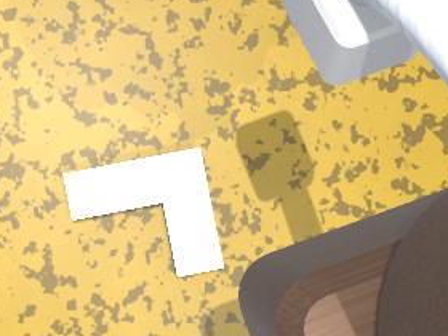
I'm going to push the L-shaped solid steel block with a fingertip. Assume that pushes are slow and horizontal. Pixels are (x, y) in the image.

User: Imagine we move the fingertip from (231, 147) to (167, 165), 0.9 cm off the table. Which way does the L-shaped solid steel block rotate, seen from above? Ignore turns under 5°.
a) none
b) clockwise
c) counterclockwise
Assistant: c
